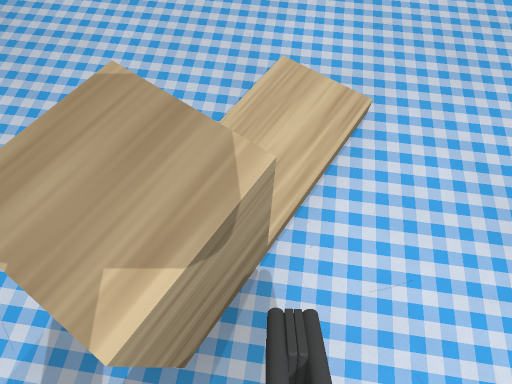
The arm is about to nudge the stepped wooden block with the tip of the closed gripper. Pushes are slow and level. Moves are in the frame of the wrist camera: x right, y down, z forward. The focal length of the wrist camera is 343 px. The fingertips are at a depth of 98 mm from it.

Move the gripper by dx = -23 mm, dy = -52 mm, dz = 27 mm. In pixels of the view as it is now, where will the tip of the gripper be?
(219, 162)

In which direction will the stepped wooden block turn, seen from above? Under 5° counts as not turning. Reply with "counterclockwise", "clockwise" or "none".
counterclockwise
